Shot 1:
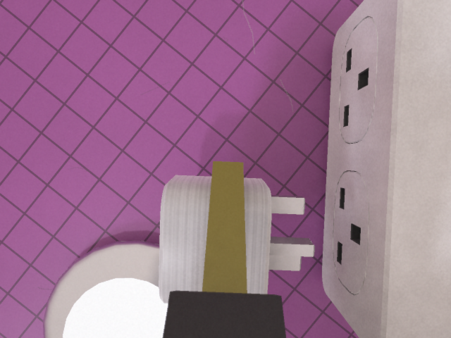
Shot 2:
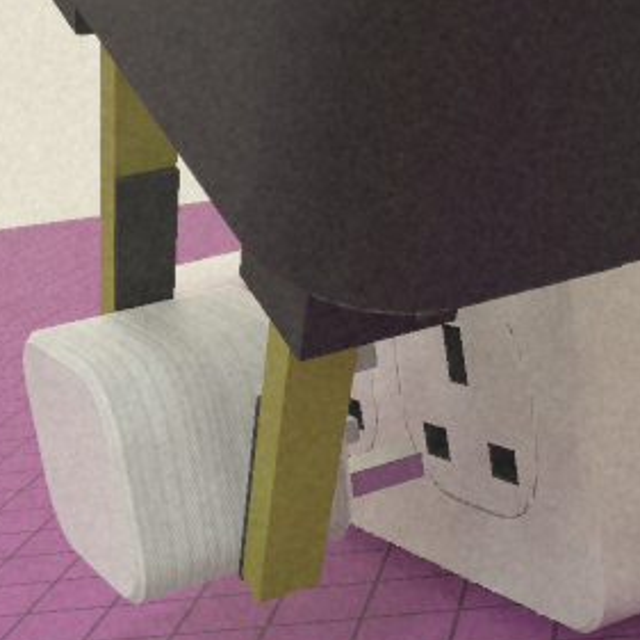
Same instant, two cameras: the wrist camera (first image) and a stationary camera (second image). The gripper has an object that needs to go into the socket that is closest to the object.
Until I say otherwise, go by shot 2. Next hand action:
Twist the object 5° counterclockwise, as seen from its tail end. Shift the object 5.8 mm toward the bottom of the picture and 5.0 mm to the far side. Then slide it straight in.
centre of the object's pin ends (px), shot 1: x=307, y=240
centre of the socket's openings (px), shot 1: x=348, y=229
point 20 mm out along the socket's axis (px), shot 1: x=295, y=227
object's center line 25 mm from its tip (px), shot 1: x=237, y=237
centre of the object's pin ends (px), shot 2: x=375, y=385
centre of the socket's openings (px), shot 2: x=461, y=398
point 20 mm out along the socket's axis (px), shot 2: x=356, y=428
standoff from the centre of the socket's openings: 16.9 mm
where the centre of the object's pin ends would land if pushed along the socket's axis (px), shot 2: x=465, y=360
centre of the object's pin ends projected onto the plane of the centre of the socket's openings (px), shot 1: x=354, y=242
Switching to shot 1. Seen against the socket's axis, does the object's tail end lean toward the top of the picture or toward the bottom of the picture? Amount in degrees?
0°
